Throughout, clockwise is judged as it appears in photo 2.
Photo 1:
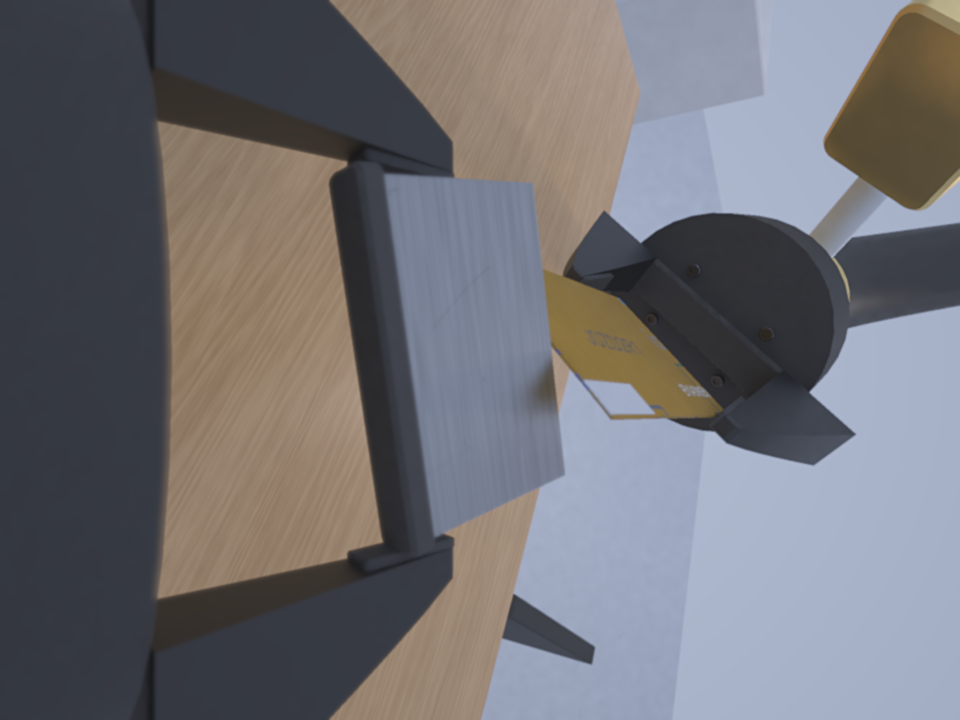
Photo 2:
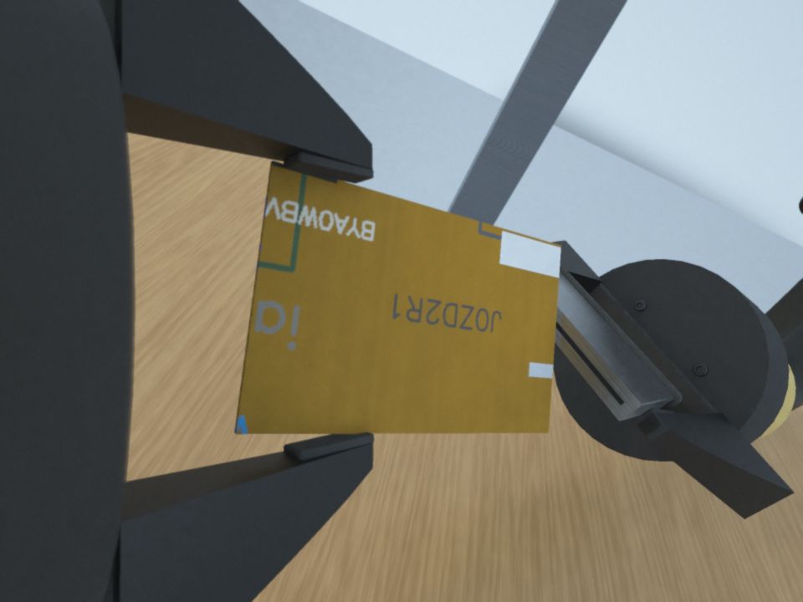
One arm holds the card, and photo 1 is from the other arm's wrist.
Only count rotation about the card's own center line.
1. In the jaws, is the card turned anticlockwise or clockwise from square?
anticlockwise
